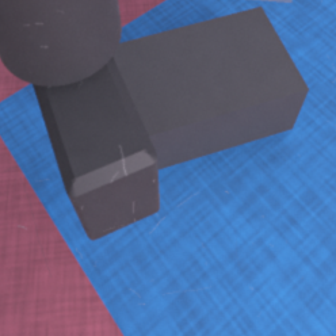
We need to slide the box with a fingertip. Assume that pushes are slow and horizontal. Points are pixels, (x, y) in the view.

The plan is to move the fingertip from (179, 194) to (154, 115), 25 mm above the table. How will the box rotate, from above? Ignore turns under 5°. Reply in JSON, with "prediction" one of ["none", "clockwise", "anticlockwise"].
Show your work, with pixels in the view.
In the view, it goes mostly up.
The center of mass is at (199, 89).
The push's line passes left of the center of mass.
Pushing up, left of the center of mass, turns it clockwise.
Answer: {"prediction": "clockwise"}
